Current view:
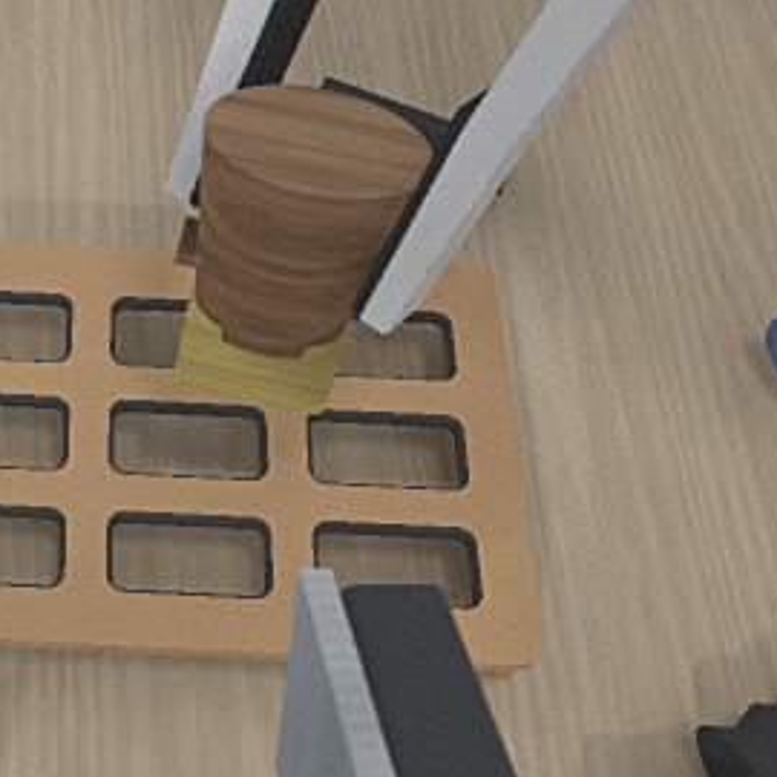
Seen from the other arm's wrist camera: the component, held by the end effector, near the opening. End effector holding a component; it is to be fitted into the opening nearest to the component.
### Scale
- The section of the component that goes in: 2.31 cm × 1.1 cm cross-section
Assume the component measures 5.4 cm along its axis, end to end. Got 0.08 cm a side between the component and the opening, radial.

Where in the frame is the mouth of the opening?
[188, 439]

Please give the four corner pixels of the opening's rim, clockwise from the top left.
[114, 403], [260, 410], [263, 476], [114, 468]

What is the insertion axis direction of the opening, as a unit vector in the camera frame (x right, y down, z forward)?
[-0.01, 0.51, 0.86]

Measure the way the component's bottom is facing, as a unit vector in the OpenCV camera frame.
[-0.01, 0.51, 0.86]

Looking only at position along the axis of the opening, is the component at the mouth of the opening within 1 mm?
No

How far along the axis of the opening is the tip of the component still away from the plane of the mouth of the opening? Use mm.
25.3 mm

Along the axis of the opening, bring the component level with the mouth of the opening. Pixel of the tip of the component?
[230, 452]

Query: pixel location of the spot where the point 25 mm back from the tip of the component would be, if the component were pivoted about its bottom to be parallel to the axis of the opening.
[279, 276]

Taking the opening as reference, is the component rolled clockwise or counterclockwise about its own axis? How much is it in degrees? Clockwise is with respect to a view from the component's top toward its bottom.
12.3° clockwise

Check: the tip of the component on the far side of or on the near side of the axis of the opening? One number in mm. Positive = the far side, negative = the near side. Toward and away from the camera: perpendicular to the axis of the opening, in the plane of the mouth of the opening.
-0.4

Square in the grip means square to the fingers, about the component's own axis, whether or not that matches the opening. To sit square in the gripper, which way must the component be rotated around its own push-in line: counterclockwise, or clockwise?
It must be rotated clockwise, by 25.7 degrees.

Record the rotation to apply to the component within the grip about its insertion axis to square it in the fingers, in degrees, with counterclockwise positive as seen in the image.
-25.7°

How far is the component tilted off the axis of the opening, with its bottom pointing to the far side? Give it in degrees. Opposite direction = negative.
0.0
